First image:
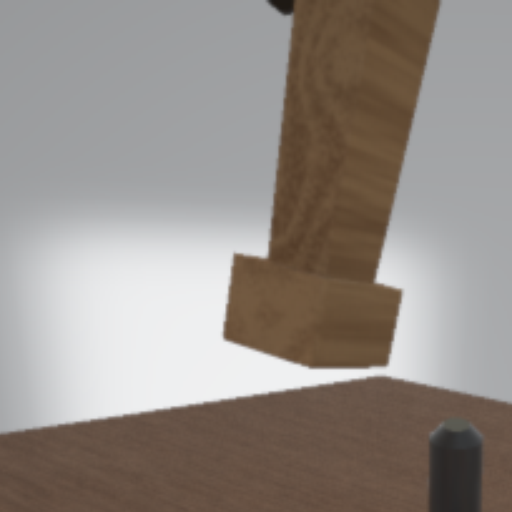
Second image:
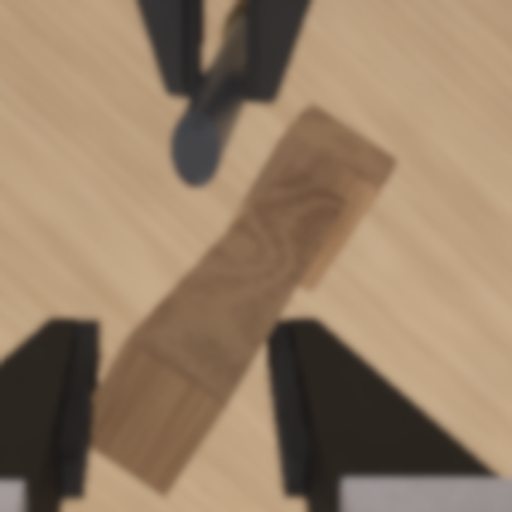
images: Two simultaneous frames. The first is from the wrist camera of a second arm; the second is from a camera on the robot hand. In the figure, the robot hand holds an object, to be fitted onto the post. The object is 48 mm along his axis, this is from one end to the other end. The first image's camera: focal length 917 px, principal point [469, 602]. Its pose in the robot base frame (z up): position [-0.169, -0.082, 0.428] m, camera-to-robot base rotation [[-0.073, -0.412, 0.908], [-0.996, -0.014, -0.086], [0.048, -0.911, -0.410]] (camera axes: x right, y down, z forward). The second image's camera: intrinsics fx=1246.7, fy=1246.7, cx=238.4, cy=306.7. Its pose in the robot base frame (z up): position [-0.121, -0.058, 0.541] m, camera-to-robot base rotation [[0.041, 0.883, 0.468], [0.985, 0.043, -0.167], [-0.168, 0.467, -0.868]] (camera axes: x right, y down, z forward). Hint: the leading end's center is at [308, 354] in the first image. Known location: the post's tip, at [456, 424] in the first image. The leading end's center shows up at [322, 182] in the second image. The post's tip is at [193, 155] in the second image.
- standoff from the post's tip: 7 mm
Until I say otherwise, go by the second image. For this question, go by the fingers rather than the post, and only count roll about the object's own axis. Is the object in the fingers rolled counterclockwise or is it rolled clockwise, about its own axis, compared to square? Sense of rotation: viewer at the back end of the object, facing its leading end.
clockwise
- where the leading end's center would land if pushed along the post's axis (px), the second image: [327, 158]
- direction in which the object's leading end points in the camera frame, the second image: [0.35, -0.48, 0.80]
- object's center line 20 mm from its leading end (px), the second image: [262, 262]
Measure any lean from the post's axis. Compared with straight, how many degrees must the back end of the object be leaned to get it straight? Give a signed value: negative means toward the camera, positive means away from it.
-6°
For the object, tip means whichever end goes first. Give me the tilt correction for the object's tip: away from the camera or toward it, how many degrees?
Away from the camera, 6°
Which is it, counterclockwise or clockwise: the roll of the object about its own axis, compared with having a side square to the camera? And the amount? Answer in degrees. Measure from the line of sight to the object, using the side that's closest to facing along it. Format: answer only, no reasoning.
3° counterclockwise
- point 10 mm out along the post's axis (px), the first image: [457, 332]
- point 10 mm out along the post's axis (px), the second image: [177, 187]
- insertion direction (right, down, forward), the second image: [0.14, -0.47, 0.87]
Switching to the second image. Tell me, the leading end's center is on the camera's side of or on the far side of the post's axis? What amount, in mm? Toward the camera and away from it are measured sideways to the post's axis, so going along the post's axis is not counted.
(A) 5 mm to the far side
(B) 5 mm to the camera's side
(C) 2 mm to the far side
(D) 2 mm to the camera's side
B
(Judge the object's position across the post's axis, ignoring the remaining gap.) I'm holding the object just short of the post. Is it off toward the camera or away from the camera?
It's off toward the camera.
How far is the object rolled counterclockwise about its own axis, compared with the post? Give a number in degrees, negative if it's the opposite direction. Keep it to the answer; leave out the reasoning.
-27
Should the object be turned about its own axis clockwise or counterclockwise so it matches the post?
counterclockwise
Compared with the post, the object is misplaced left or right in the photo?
Right
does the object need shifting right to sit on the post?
no
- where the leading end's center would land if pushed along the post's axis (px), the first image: [311, 423]
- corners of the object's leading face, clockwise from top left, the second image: [310, 99], [401, 159], [333, 259], [248, 203]
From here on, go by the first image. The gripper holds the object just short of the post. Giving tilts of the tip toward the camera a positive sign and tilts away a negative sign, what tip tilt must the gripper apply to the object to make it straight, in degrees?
-2°
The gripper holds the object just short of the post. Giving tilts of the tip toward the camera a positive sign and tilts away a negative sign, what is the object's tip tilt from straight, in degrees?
+2°
